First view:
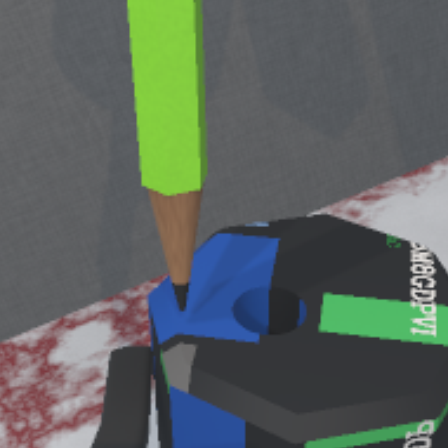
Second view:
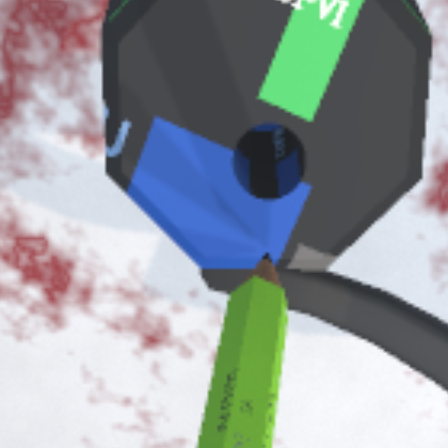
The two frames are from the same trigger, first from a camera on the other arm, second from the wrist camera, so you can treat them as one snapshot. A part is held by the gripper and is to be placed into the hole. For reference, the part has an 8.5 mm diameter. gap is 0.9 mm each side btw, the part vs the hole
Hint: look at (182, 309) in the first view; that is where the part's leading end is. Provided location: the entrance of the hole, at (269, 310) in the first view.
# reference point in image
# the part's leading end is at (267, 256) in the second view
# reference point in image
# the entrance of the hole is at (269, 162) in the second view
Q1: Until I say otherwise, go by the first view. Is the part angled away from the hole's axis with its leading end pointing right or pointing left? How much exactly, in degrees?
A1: right, 1°
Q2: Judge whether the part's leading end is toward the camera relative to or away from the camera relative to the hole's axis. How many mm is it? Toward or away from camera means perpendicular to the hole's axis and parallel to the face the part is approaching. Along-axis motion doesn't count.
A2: toward, 2.7 mm
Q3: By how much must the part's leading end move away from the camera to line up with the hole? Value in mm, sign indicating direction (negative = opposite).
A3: 2.7
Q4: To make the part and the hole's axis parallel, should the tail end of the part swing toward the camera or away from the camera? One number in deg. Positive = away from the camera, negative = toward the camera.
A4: -5
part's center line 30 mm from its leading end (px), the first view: (170, 105)
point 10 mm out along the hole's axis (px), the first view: (271, 253)
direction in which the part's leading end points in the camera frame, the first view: [0.04, 0.83, 0.55]
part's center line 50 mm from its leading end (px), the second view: (243, 399)
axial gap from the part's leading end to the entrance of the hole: 2.5 mm
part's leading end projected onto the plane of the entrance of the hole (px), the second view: (266, 250)
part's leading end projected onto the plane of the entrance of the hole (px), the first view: (182, 323)
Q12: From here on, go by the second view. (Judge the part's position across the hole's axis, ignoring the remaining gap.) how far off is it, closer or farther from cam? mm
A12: farther, 12.3 mm
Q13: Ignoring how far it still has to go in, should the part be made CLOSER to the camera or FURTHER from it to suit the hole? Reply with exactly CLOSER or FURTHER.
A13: CLOSER
